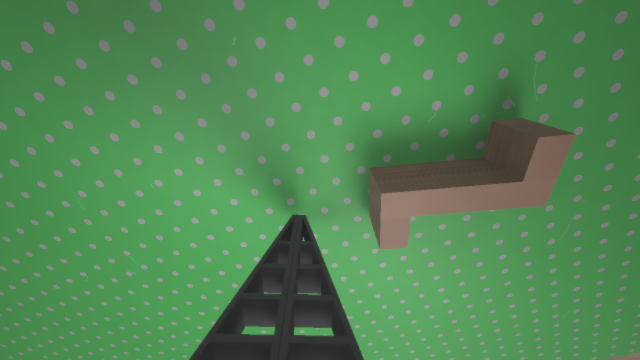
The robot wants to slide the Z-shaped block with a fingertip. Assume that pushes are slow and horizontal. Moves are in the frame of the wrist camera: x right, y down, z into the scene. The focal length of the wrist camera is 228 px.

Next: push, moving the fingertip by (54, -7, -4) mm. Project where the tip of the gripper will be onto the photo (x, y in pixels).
(395, 213)

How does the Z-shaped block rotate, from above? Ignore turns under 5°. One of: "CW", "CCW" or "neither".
CCW

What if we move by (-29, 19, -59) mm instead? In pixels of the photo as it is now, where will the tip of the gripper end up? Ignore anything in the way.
(190, 321)

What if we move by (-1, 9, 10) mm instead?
(298, 235)

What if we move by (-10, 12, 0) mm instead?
(282, 244)
